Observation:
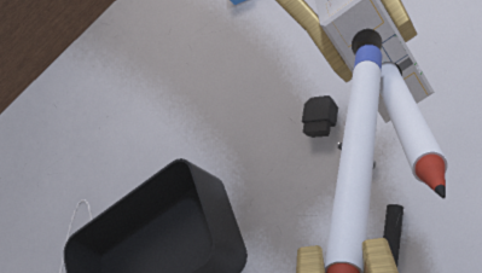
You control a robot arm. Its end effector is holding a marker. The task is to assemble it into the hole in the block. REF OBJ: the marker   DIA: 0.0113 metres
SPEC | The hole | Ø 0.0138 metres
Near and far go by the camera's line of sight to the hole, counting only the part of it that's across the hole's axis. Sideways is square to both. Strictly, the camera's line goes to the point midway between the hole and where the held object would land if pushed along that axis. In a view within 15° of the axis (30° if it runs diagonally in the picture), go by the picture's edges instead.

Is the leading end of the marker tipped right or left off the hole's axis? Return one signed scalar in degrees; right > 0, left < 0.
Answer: 14.1

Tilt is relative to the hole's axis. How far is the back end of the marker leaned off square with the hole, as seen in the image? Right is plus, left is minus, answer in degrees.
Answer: -14.1°

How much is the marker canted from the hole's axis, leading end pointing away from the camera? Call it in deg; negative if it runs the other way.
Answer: -7.1

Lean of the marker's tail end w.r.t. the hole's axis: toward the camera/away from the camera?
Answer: Away

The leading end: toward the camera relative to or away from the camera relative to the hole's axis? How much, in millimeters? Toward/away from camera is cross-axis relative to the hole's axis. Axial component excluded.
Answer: Away, 1.3 mm

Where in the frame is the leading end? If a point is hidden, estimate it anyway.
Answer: [369, 56]

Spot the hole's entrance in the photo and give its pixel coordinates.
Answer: [366, 44]

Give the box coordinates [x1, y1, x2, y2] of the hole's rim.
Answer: [351, 28, 382, 60]

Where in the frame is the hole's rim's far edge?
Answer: [372, 58]

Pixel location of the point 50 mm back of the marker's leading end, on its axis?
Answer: [361, 124]

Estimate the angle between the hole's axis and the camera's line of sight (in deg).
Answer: 16.8°

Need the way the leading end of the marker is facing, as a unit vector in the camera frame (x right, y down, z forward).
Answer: [0.15, -0.71, 0.69]

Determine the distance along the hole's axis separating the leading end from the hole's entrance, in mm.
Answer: 12.0 mm

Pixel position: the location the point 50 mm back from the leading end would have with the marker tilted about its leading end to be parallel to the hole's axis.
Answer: [386, 97]

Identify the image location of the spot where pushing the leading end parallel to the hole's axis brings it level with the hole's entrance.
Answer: [365, 48]
